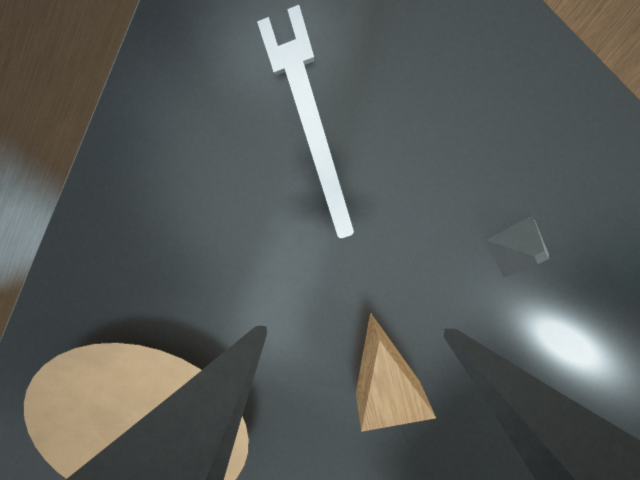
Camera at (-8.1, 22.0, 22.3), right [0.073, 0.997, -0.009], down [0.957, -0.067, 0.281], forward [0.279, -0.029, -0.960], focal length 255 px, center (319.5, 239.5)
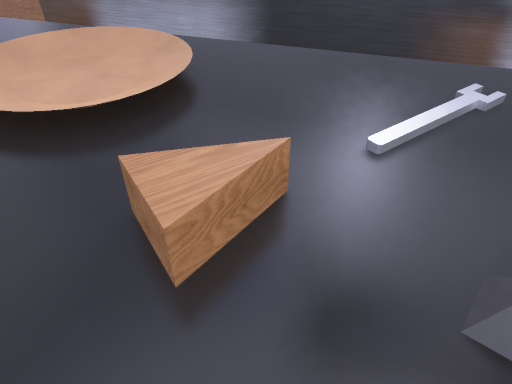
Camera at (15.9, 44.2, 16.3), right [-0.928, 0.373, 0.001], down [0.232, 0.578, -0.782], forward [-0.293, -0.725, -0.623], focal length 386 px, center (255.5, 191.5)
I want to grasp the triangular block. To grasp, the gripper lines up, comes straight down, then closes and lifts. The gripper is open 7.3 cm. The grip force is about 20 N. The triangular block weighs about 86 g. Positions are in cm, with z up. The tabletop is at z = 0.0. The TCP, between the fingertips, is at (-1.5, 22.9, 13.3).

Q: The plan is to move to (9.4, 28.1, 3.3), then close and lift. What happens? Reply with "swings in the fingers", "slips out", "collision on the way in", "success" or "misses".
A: success
